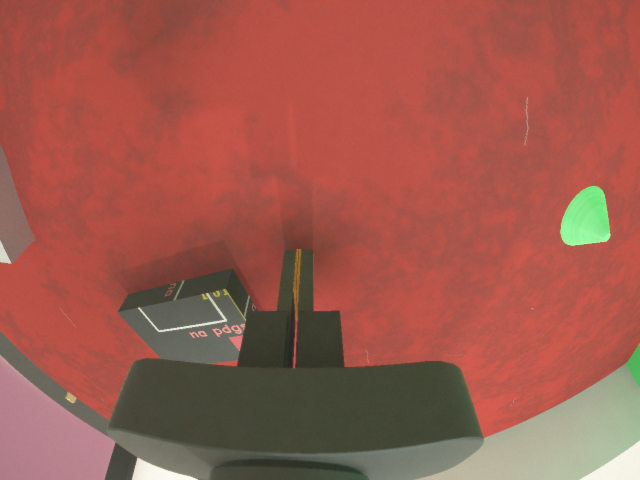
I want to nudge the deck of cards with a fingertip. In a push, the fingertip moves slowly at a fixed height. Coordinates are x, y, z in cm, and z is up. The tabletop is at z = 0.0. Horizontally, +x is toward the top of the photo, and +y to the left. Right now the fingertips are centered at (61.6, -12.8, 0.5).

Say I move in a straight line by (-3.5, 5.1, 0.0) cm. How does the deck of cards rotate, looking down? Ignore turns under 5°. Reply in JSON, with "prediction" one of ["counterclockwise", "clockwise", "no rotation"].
{"prediction": "no rotation"}

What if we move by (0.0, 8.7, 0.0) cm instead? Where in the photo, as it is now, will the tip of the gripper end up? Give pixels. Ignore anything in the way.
(159, 262)

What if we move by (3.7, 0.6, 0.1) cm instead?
(285, 206)

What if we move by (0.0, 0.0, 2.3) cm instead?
(298, 292)

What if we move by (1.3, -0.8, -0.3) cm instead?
(313, 241)
